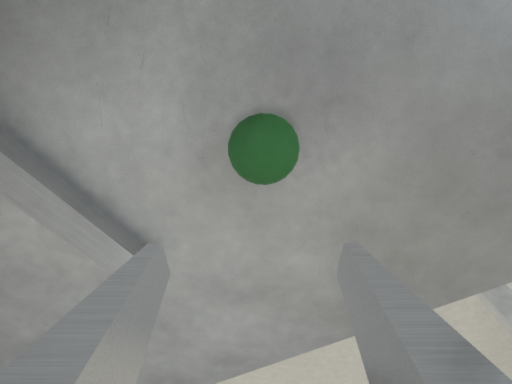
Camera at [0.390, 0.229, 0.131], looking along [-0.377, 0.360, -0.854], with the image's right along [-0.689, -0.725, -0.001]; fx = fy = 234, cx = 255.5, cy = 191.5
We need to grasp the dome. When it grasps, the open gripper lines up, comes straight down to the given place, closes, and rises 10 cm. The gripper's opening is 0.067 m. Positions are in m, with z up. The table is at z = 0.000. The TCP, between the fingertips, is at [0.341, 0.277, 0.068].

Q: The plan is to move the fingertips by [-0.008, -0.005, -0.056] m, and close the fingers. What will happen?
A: It slips out as the fingers close.
